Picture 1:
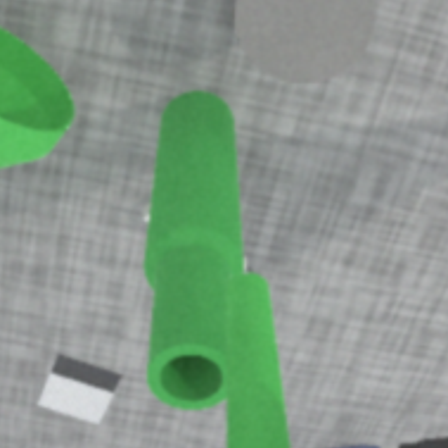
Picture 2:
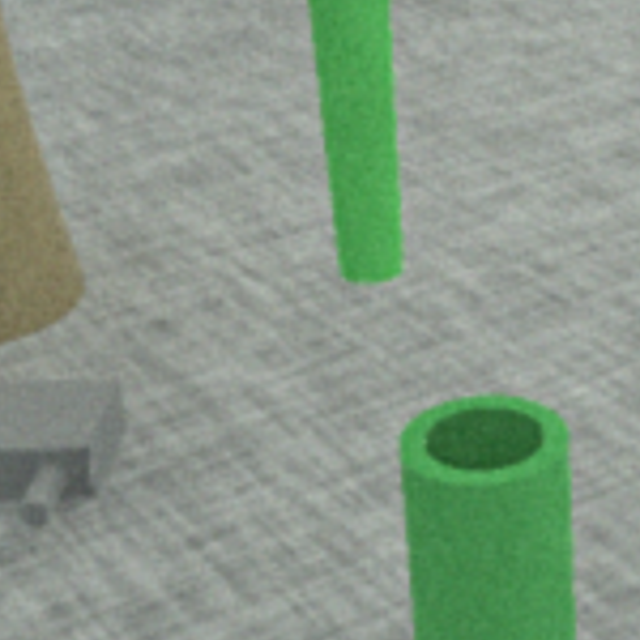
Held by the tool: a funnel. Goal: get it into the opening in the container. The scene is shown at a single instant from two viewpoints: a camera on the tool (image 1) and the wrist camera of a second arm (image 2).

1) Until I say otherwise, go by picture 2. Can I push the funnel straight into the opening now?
No. Move the funnel 0.0101 m to the right and 0.0249 m toward the viewer. Then guide it straight in.
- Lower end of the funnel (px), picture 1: x=247, y=290
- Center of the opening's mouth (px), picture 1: x=191, y=378
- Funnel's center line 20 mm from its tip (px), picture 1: x=253, y=376
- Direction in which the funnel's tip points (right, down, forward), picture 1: [-0.02, -0.56, 0.83]
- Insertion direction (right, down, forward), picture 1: [-0.02, -0.56, 0.83]
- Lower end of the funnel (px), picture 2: x=371, y=269
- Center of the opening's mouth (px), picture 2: x=484, y=438
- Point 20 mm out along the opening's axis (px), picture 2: x=473, y=254
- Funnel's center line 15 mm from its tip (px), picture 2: x=360, y=139
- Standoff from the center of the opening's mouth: 0.0068 m
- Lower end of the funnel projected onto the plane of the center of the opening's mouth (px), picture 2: x=376, y=325
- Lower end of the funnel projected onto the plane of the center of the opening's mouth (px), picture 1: x=246, y=265

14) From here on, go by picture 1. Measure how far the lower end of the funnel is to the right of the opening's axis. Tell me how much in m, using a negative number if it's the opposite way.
0.0099

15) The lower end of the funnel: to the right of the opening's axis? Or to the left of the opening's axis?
Right
